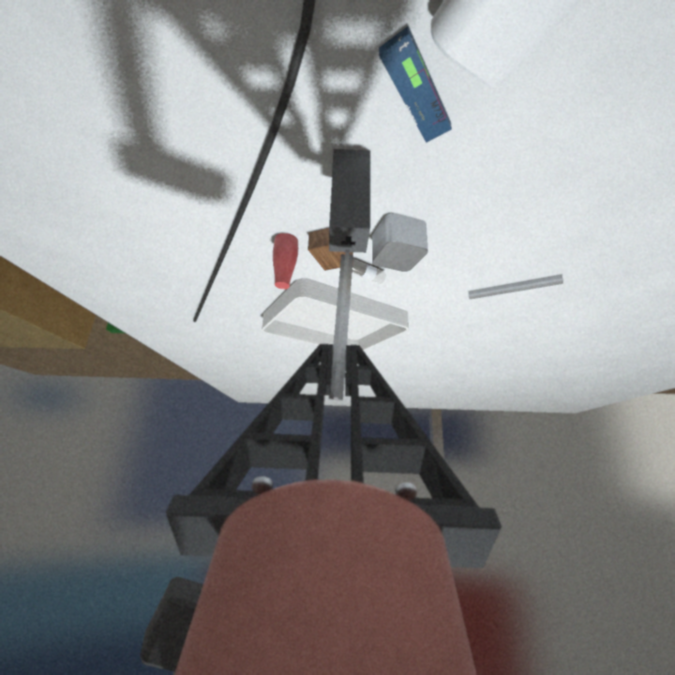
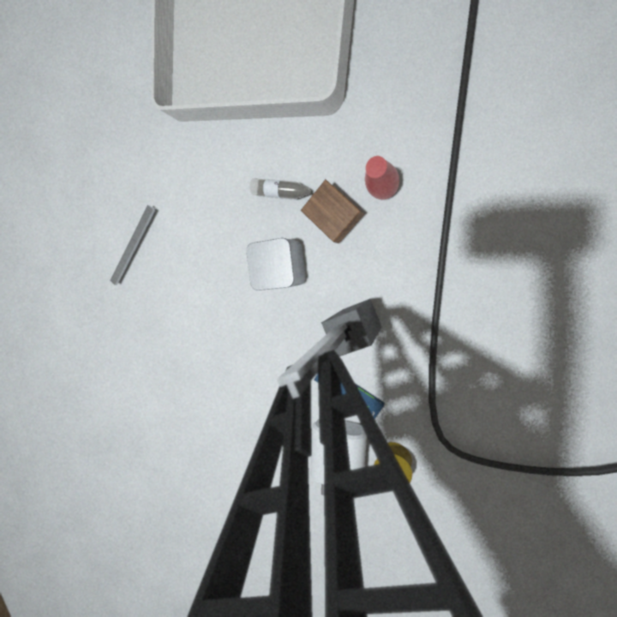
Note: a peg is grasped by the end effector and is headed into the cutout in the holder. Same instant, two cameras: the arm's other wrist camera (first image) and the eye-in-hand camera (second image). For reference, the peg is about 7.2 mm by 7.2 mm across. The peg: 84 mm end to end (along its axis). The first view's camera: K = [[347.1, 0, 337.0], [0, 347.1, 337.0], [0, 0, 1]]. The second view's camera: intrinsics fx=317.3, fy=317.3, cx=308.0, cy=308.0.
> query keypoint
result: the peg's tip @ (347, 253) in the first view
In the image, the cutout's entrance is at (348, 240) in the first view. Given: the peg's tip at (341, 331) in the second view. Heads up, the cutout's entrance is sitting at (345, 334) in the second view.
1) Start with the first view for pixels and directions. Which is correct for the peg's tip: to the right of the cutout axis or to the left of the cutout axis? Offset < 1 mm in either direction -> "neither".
neither
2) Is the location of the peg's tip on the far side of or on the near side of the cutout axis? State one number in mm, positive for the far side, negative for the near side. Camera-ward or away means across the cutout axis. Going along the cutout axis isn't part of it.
2.8
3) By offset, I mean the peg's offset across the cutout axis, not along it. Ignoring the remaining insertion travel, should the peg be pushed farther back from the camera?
No.
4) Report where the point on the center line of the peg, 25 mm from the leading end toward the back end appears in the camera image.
(344, 291)
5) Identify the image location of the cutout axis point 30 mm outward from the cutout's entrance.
(347, 287)
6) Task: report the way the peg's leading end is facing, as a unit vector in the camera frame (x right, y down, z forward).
[0.08, -0.93, 0.37]
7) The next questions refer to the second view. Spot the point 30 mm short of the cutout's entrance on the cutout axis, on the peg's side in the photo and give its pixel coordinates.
(332, 346)
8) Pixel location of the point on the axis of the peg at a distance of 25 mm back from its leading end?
(332, 341)
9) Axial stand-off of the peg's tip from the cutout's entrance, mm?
6.4 mm
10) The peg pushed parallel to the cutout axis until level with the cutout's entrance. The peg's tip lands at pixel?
(344, 329)
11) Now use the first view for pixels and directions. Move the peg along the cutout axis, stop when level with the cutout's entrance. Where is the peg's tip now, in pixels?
(347, 243)
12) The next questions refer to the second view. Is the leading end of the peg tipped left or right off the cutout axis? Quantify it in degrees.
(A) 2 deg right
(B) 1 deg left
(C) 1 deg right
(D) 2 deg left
D
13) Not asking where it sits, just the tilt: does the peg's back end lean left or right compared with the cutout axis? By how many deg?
right, 2 deg
